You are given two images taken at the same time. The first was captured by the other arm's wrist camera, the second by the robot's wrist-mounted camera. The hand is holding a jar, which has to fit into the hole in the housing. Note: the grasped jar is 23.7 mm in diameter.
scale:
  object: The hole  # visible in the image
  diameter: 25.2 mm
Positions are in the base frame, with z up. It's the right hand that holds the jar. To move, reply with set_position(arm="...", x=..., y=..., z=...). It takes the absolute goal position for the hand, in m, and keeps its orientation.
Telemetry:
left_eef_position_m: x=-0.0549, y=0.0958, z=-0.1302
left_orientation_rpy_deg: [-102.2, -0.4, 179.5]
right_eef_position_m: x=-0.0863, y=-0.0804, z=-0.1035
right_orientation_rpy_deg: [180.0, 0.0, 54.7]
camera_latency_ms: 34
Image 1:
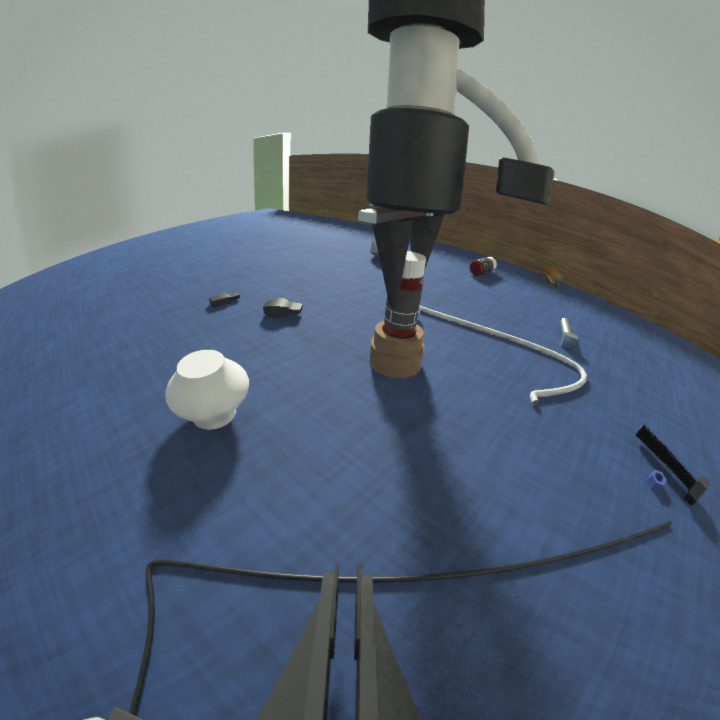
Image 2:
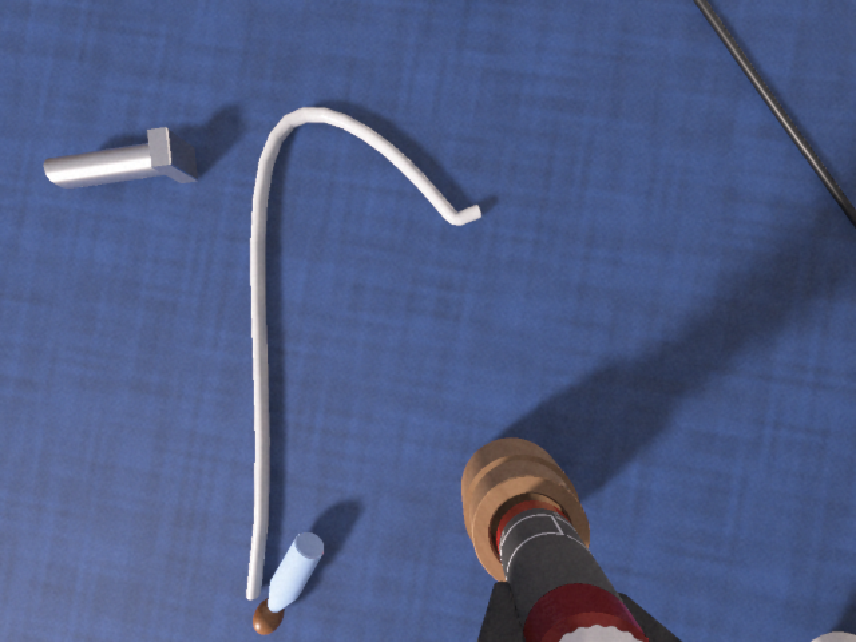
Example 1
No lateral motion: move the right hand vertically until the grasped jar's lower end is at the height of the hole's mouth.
set_position(arm="right", x=-0.0863, y=-0.0804, z=-0.1039)
